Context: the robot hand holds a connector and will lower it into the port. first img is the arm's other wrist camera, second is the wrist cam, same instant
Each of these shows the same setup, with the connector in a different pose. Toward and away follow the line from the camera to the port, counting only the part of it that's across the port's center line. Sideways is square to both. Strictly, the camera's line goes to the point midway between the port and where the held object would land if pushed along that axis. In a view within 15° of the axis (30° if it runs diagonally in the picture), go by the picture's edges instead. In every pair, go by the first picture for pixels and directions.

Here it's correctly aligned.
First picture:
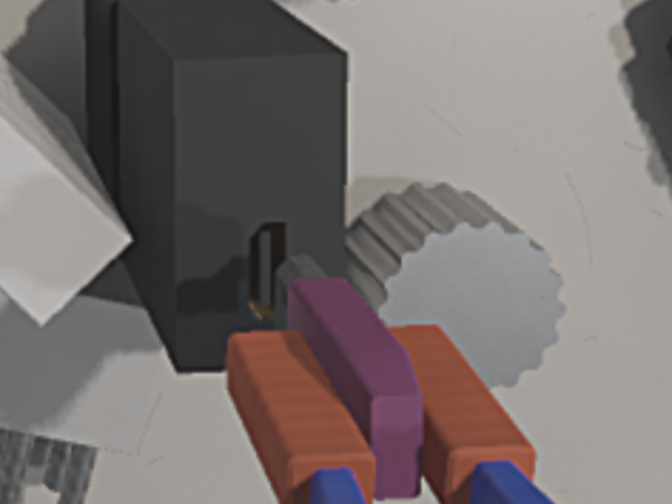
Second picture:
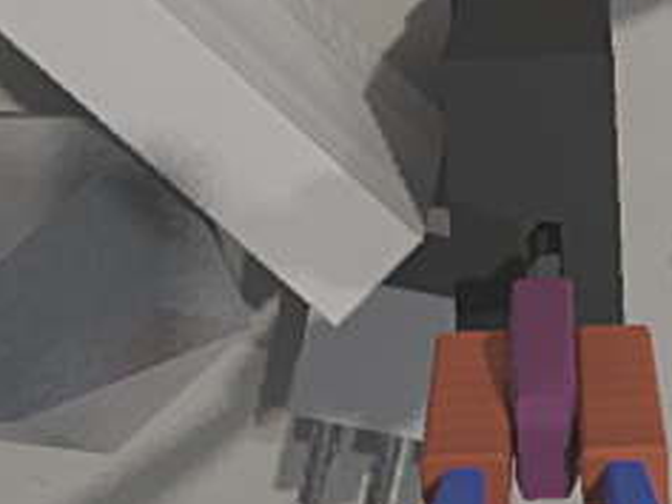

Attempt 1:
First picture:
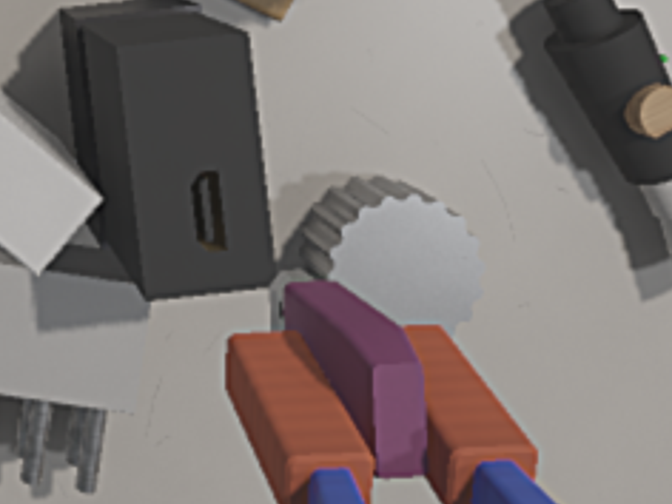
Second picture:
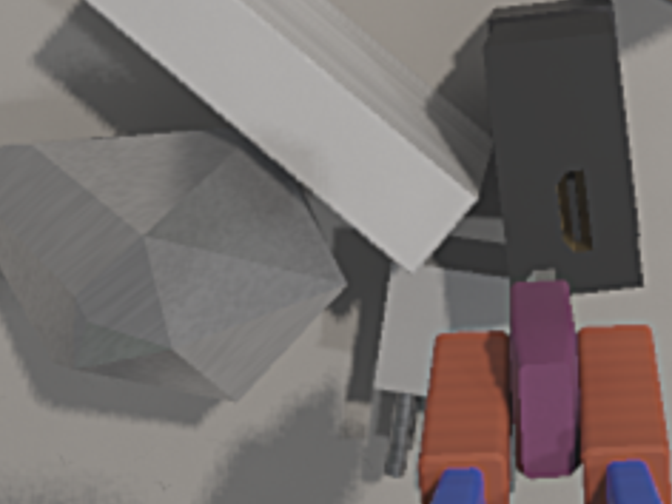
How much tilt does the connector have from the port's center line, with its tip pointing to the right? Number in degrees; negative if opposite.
-3

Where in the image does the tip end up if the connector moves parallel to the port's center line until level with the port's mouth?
(181, 210)

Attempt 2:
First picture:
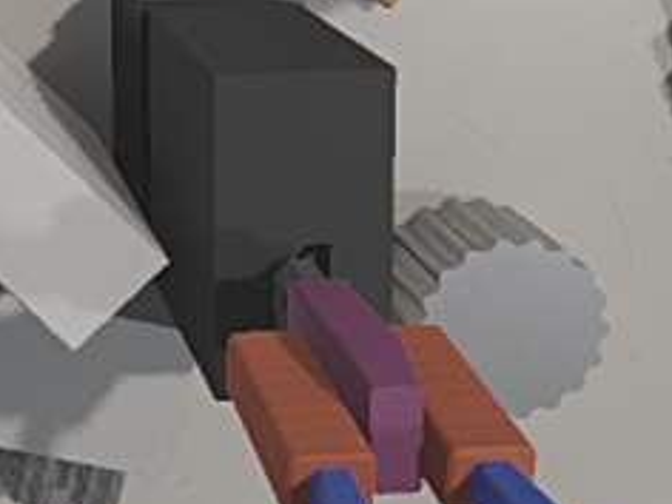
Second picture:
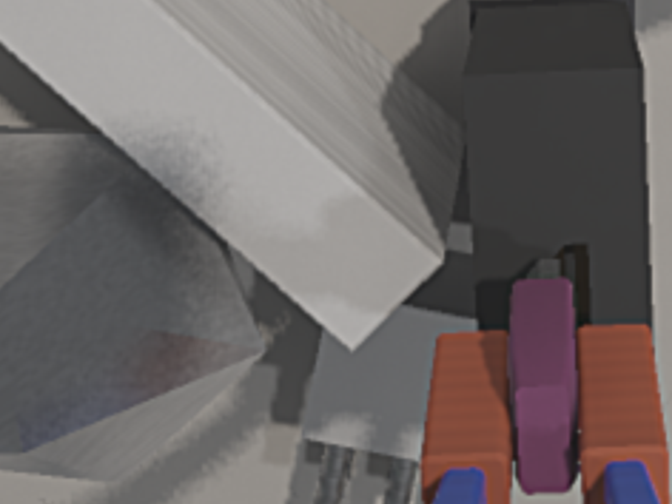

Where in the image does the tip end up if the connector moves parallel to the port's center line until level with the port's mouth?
(284, 300)

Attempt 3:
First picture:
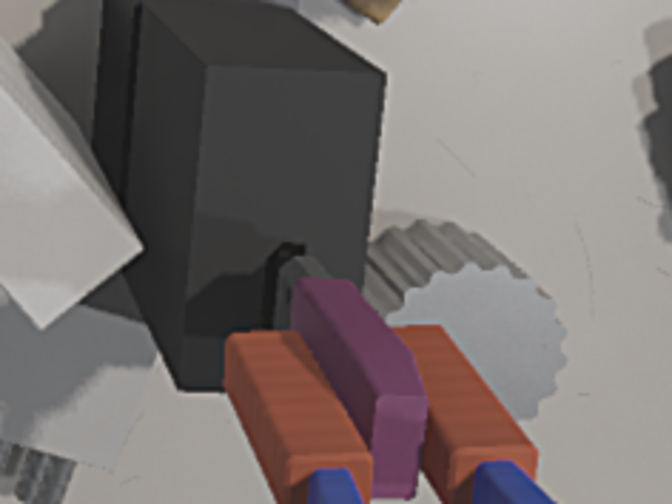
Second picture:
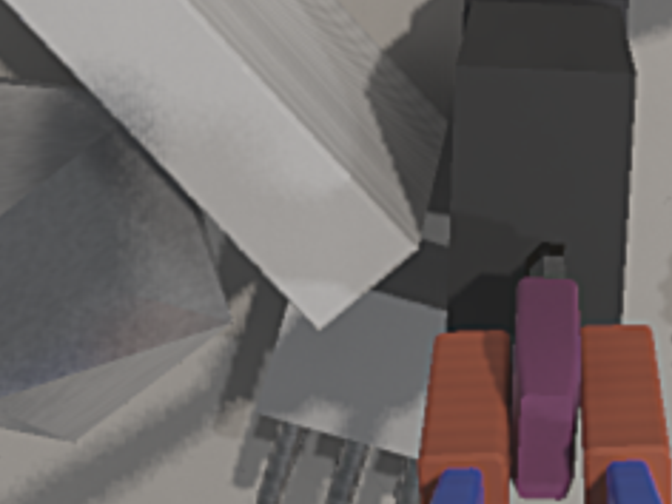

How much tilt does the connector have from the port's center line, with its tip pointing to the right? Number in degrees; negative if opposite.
0

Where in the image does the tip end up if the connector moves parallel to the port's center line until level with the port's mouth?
(283, 293)

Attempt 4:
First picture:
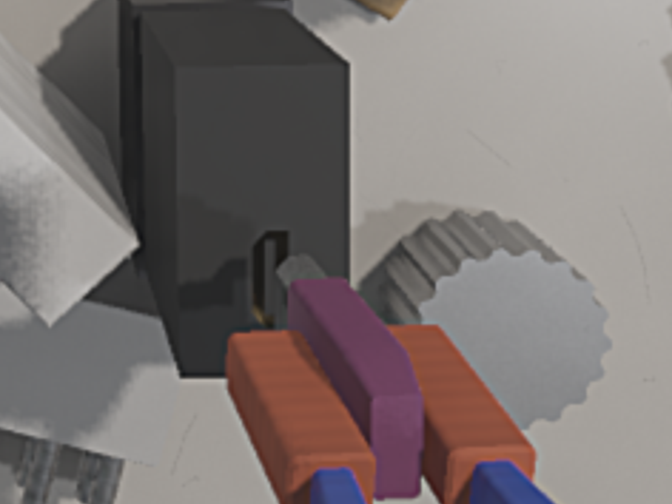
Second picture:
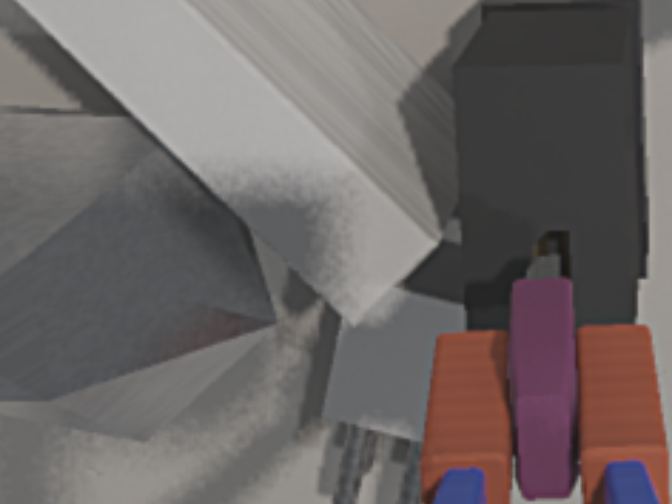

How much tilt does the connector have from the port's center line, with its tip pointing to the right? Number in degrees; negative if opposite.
-4

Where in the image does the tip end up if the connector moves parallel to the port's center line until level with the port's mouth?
(271, 268)
